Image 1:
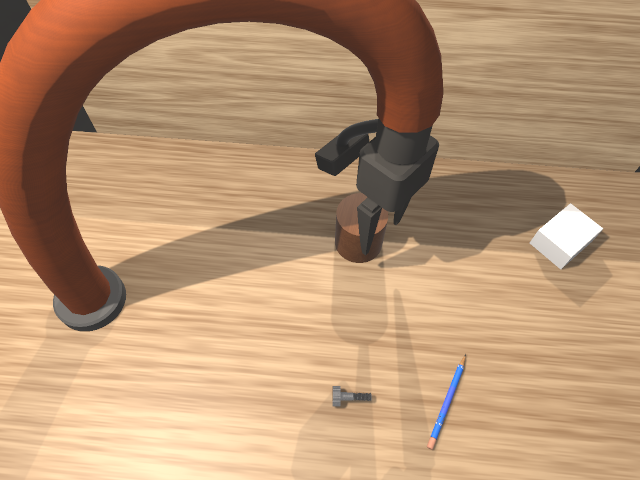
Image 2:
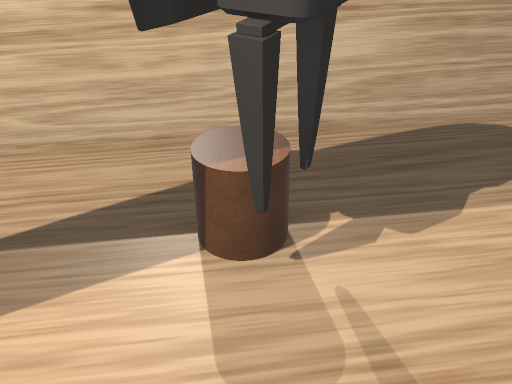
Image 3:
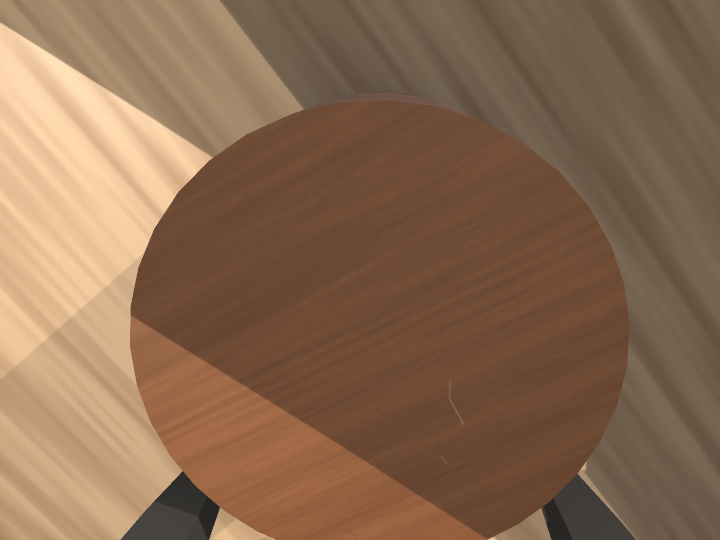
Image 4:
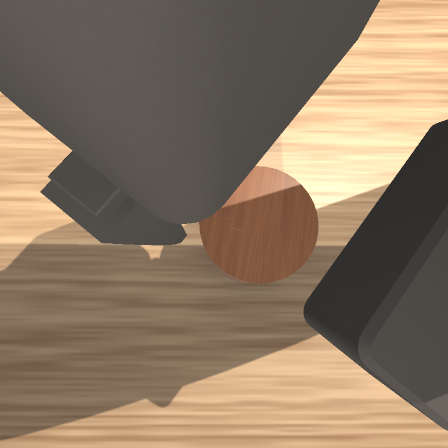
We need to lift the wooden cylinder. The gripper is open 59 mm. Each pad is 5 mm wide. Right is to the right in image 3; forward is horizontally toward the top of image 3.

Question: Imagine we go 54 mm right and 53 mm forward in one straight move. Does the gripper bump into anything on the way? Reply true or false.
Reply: true
